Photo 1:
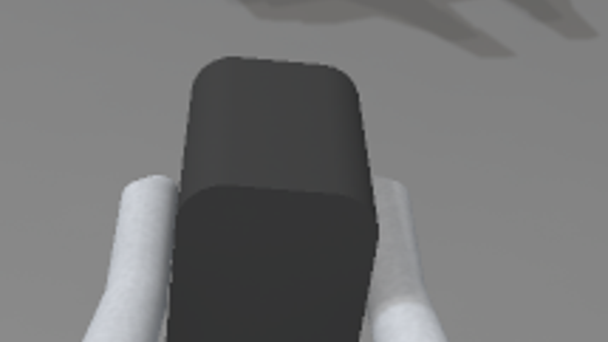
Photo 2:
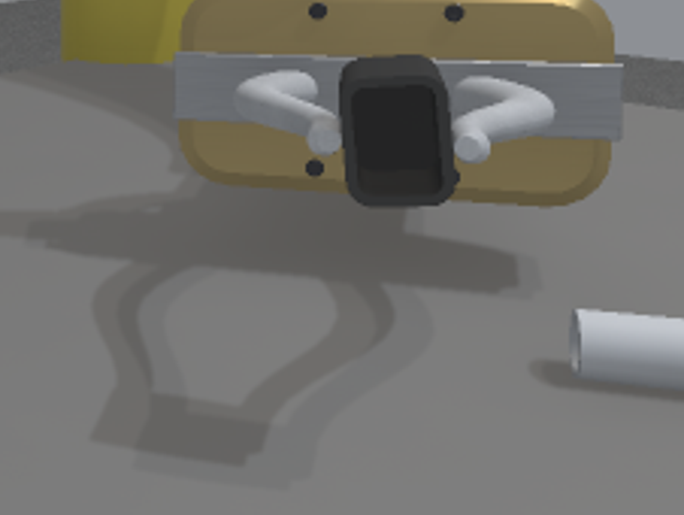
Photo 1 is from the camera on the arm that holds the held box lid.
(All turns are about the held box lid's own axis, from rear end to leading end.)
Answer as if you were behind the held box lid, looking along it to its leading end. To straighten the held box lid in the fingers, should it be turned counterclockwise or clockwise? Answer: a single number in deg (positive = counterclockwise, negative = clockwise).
6

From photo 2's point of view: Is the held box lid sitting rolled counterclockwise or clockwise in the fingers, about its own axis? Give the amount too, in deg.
counterclockwise, 6°

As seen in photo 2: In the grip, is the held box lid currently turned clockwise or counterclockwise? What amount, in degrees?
counterclockwise, 6°

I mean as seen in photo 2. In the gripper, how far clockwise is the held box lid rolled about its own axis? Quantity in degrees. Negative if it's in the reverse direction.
-6
